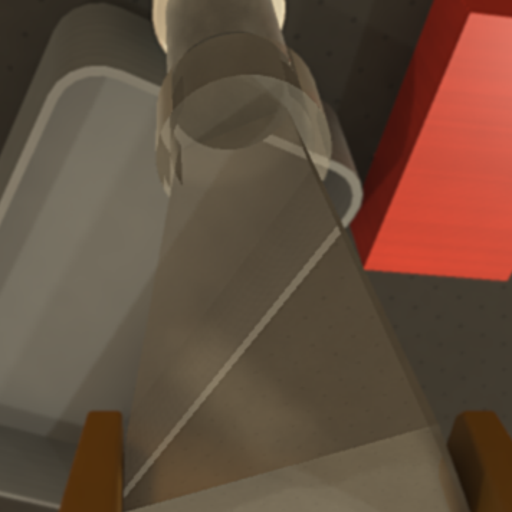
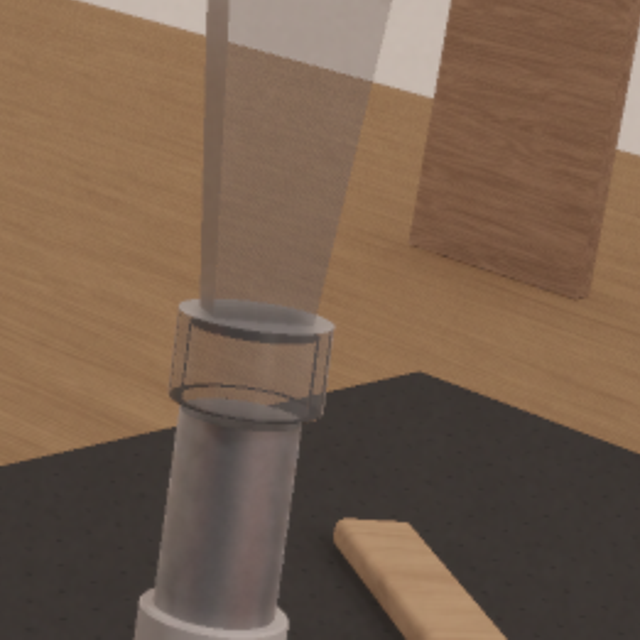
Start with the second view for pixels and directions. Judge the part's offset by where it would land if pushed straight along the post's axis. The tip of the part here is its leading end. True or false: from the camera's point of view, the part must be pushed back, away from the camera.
True

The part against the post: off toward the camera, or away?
toward the camera
